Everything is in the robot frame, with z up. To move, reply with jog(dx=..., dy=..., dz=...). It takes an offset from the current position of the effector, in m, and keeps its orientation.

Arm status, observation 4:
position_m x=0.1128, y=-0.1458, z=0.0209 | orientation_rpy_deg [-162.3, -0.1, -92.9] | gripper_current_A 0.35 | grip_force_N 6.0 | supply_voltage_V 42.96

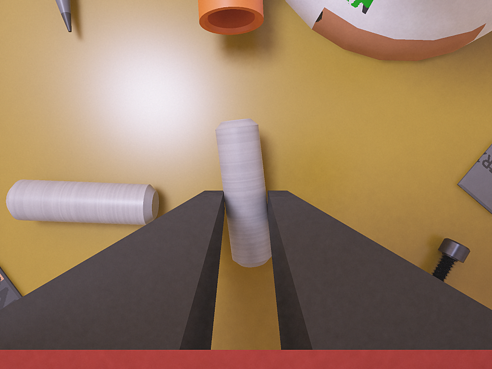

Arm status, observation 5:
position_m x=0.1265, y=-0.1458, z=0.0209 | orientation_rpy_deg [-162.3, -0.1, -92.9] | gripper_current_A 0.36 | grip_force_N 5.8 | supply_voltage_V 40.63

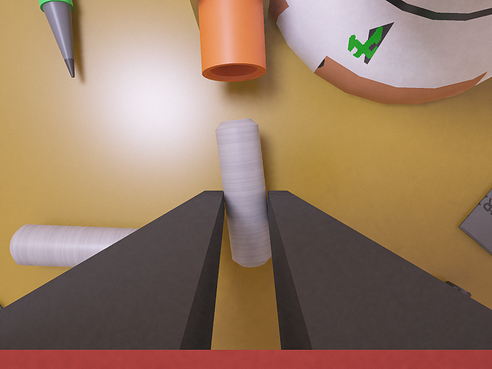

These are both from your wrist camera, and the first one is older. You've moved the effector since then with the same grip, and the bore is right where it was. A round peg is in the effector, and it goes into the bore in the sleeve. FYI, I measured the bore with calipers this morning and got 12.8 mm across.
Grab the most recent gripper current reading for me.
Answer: 0.36 A
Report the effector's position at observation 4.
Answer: x=0.1128, y=-0.1458, z=0.0209
